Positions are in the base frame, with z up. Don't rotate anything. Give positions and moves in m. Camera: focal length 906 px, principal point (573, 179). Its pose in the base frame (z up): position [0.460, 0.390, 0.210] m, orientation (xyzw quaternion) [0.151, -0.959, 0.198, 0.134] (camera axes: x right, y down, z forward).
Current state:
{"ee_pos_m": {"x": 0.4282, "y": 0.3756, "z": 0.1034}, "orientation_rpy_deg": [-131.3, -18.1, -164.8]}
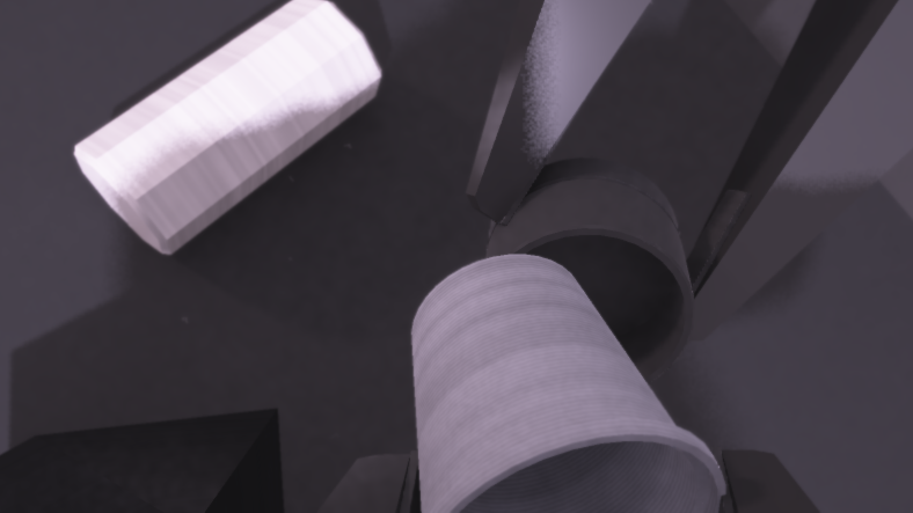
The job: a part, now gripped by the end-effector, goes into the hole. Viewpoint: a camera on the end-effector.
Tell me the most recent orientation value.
[-131.3, -18.1, -164.8]
